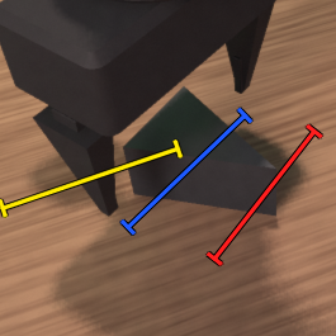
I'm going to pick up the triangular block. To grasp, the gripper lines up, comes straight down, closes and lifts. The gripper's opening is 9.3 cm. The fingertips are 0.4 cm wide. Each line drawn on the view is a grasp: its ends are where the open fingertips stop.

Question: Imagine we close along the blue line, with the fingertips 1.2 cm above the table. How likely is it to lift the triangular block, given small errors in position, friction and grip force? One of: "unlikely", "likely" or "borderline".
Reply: likely
